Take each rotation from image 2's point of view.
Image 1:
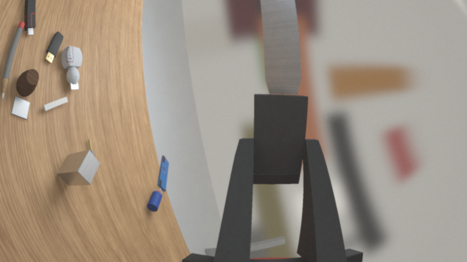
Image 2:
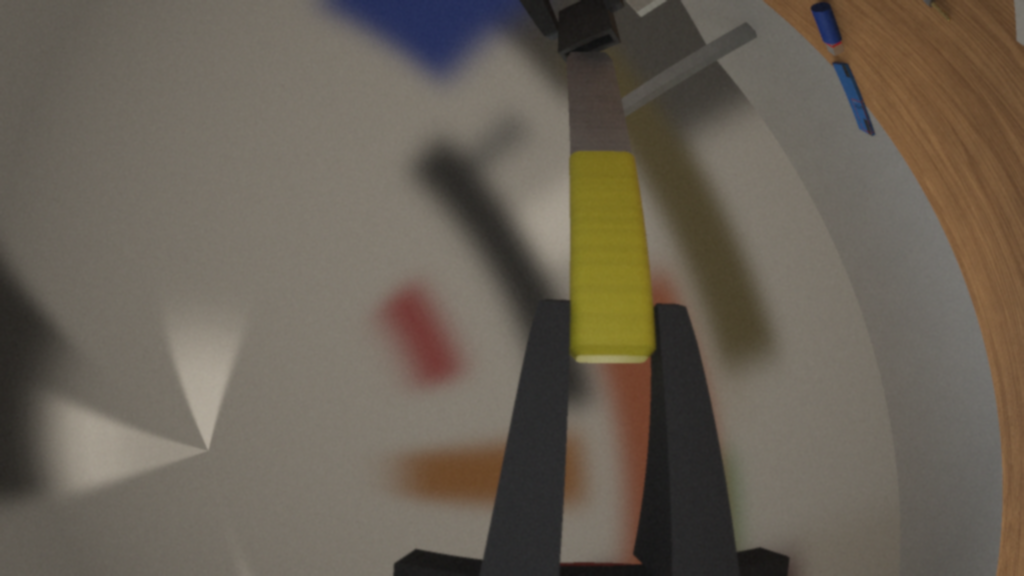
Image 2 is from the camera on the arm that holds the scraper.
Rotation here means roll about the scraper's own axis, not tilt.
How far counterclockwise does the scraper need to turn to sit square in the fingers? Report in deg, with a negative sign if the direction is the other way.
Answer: -4

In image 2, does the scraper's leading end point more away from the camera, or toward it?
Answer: Away
